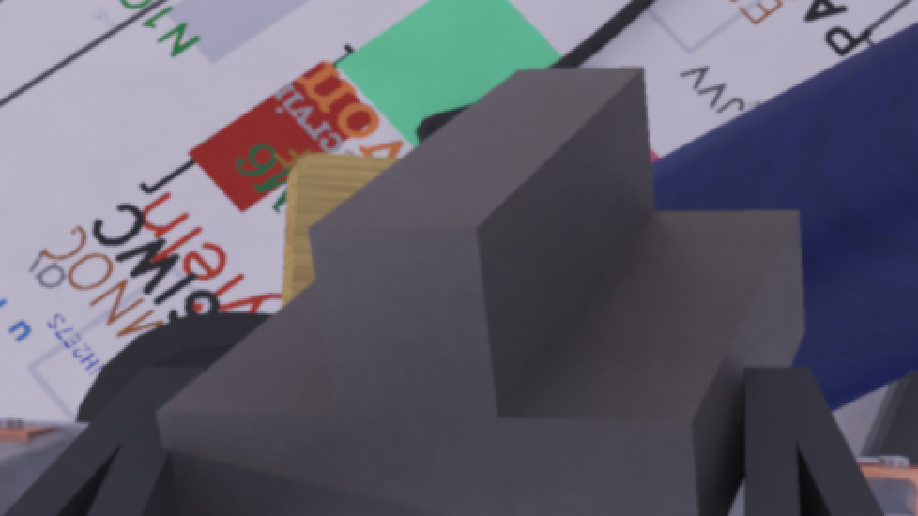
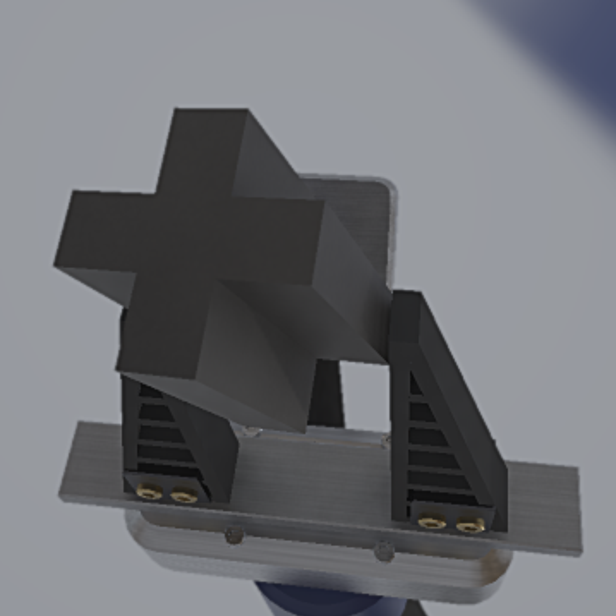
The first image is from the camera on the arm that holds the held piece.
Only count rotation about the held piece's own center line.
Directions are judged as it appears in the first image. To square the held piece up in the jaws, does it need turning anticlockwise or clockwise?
Clockwise
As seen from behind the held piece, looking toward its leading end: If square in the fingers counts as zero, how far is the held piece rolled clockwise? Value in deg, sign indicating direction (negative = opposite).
-3
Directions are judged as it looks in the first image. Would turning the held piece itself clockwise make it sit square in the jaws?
Yes
